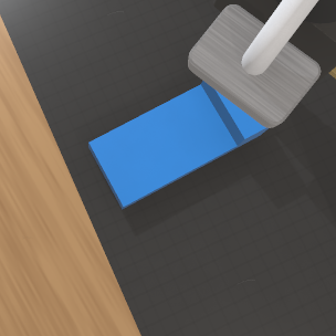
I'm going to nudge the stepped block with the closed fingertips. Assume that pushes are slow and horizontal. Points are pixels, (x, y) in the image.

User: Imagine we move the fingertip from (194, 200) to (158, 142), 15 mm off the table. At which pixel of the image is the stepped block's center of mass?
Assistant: (188, 131)

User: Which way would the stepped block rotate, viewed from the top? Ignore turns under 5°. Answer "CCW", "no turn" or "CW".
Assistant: CW
